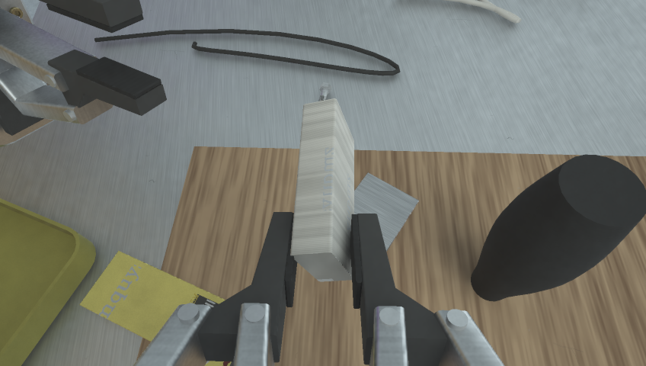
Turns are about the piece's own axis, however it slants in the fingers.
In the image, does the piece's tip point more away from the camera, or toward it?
away
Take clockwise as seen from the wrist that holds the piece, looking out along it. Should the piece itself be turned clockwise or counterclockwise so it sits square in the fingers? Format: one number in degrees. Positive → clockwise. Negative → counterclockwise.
+17.7
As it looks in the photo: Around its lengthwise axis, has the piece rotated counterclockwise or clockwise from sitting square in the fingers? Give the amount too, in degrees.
counterclockwise, 17.7°
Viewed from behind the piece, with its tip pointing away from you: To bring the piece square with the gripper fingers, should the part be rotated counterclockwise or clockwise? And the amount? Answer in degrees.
clockwise, 17.7°
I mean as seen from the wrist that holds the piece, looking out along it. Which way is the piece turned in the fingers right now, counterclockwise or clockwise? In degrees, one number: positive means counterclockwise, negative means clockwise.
+17.7
